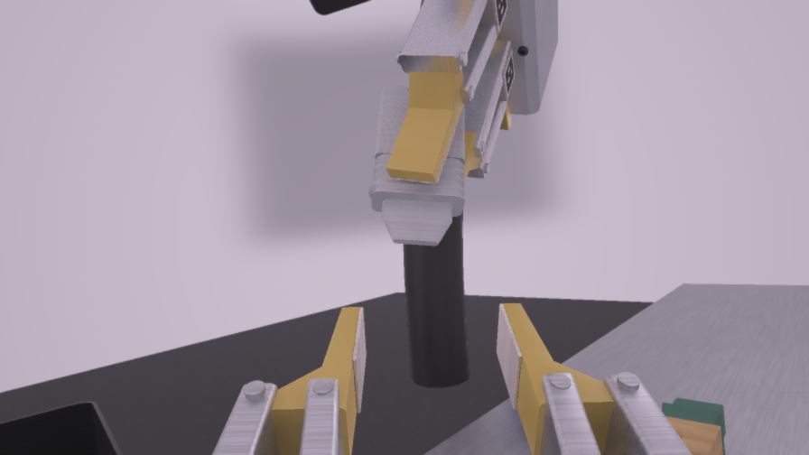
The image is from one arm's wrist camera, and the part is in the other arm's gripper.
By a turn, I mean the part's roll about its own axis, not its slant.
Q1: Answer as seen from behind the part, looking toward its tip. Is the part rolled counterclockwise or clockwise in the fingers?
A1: counterclockwise
